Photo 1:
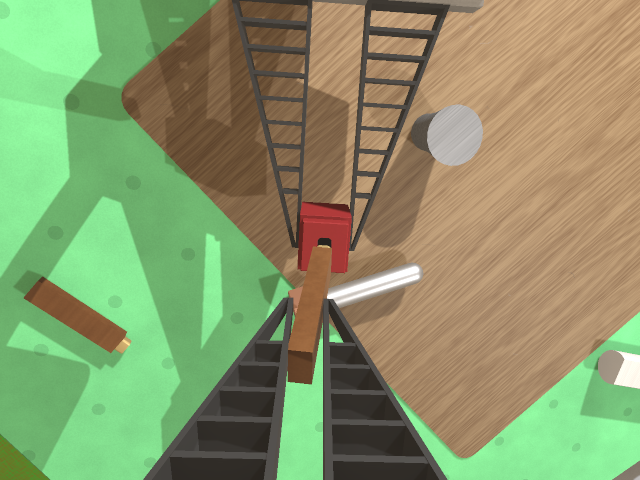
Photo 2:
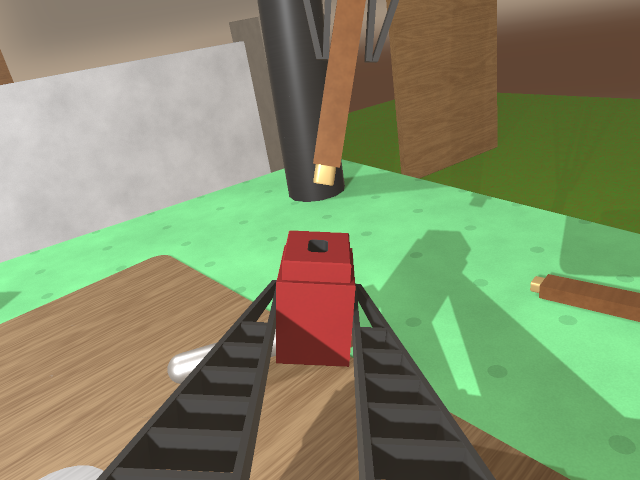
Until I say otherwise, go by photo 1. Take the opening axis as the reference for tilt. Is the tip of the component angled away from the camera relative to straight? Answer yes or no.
no
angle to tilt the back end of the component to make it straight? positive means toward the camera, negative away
+15°
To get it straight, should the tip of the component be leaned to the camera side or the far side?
Lean it 15° to the far side.
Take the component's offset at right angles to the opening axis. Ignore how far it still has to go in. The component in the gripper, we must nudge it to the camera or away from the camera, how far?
Away from the camera, 3.7 mm.
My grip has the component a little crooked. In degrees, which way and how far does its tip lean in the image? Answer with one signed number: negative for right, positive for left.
-7°
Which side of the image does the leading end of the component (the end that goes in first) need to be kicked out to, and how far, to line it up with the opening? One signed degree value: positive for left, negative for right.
7°
